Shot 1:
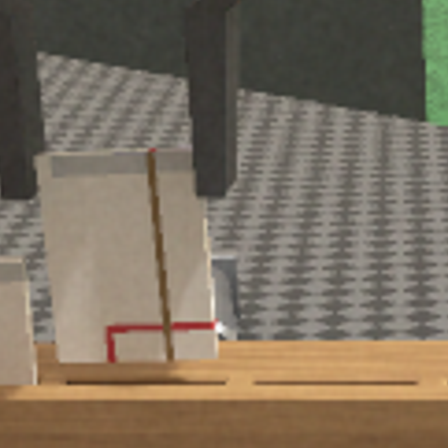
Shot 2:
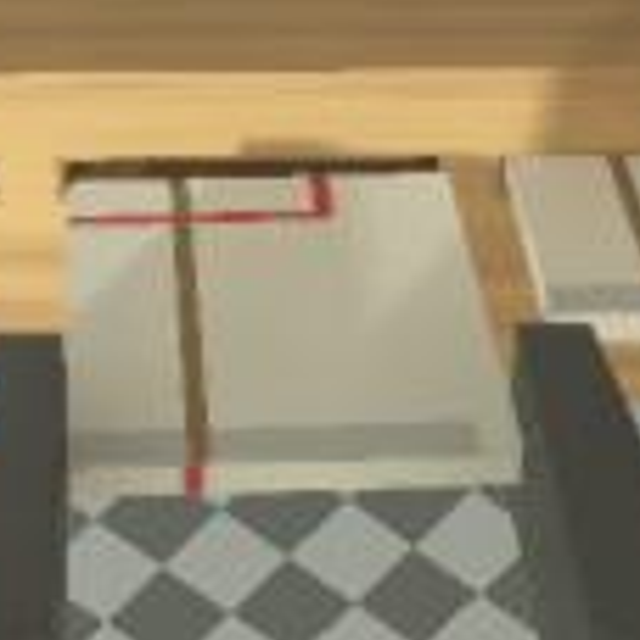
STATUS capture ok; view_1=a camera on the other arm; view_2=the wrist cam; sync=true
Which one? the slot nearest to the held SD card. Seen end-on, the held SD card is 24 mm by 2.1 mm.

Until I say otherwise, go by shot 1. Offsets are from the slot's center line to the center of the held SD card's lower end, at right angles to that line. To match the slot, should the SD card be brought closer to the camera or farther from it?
Farther
